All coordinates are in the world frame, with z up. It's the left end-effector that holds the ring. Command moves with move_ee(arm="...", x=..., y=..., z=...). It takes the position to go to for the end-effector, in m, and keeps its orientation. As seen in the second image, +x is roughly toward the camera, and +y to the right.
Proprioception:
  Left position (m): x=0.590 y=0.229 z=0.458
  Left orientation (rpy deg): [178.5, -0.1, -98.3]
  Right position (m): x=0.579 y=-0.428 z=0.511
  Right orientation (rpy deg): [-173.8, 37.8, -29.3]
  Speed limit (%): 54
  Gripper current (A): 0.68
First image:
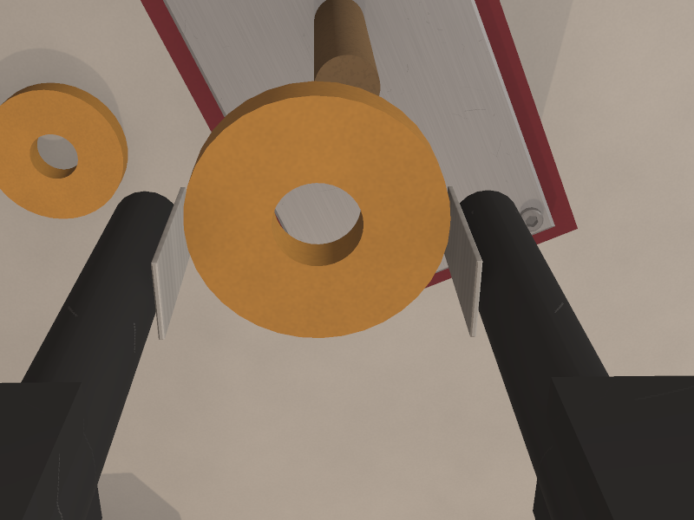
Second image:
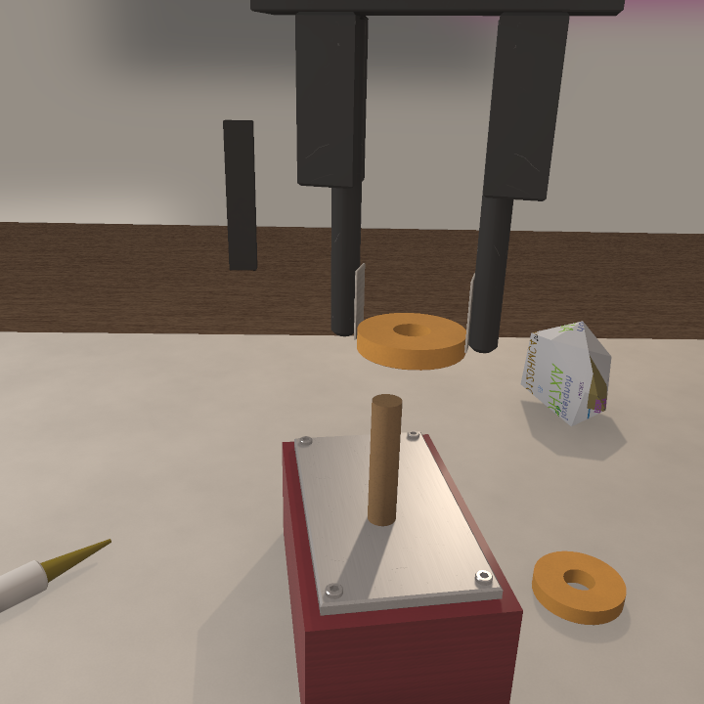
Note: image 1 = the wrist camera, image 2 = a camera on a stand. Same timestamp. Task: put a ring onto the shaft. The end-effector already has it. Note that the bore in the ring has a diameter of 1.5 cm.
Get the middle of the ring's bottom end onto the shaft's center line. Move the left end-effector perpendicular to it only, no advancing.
move_ee(arm="left", x=0.605, y=0.221, z=0.458)

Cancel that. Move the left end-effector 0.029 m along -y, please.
move_ee(arm="left", x=0.590, y=0.200, z=0.458)
